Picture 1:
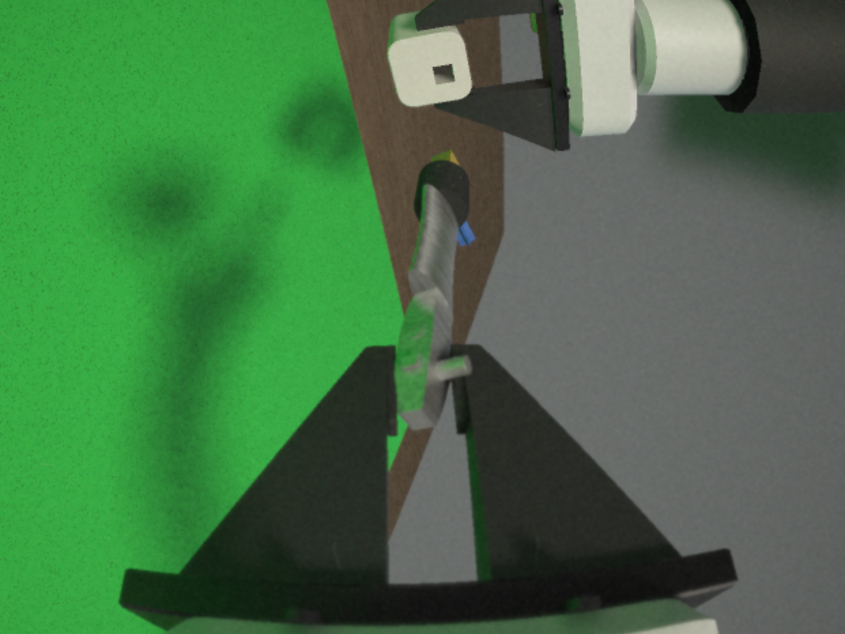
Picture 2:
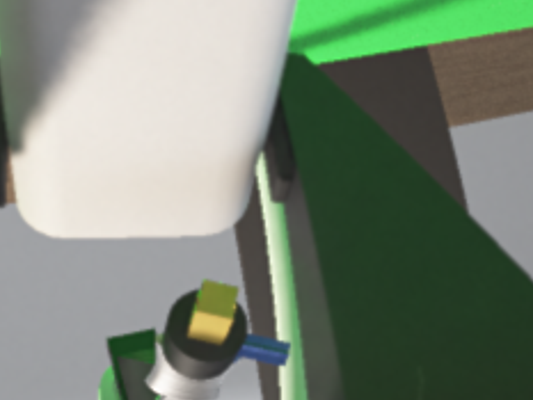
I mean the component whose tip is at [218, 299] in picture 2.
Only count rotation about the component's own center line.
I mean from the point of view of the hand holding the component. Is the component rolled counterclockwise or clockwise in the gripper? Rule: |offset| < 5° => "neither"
Counterclockwise
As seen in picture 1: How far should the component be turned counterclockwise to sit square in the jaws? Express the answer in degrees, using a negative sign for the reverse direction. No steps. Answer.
-28
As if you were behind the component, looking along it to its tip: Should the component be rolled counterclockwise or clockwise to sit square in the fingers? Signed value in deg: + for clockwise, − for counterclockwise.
28
